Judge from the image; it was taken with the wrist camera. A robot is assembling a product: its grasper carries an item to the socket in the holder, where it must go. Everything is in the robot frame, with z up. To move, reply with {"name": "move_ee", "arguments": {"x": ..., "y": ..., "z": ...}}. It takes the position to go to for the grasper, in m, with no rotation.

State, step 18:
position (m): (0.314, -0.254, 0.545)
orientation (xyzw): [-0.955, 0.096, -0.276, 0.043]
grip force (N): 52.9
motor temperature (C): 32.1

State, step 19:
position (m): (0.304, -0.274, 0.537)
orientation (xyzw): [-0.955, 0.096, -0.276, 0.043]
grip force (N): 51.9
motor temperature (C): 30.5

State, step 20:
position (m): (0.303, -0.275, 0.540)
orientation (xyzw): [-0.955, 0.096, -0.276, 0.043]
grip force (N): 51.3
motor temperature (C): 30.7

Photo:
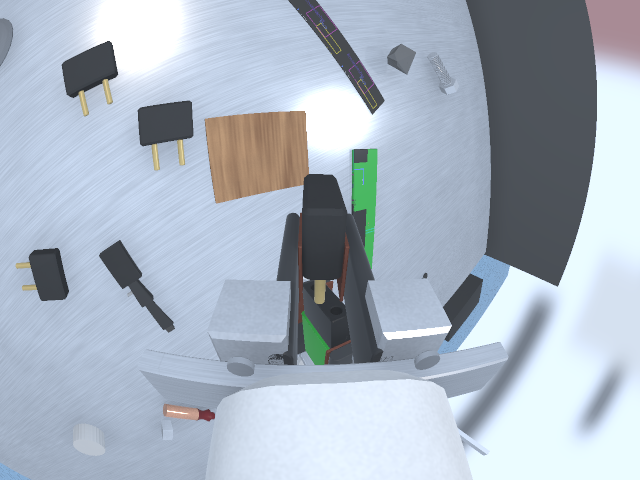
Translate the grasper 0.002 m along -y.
{"name": "move_ee", "arguments": {"x": 0.303, "y": -0.277, "z": 0.540}}
